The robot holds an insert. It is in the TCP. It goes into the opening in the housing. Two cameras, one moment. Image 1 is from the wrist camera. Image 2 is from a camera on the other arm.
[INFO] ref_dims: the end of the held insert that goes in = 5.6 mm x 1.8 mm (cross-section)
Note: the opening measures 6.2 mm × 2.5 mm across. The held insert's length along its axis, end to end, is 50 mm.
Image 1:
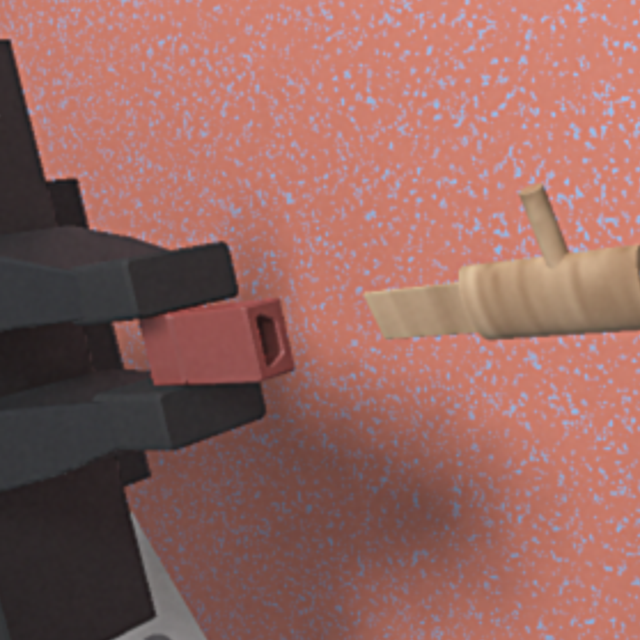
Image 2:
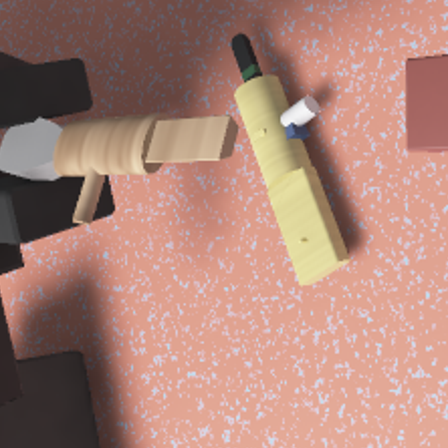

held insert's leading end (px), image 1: (379, 312)
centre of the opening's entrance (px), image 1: (270, 338)
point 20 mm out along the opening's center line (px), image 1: (384, 330)
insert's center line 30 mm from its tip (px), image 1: (618, 290)
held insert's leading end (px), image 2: (230, 139)
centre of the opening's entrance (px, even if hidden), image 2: (420, 106)
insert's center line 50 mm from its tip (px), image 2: (8, 151)
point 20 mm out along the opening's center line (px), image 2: (285, 116)
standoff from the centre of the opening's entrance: 24.5 mm
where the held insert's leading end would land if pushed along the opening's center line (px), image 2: (394, 130)
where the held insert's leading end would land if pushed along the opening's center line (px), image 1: (236, 326)
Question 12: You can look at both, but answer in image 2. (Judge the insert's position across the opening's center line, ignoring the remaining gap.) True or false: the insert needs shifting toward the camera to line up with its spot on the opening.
False
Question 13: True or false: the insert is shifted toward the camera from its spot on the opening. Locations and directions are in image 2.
True
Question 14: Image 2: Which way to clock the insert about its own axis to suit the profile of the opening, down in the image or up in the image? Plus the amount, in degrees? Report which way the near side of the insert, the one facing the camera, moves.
down, 17 degrees
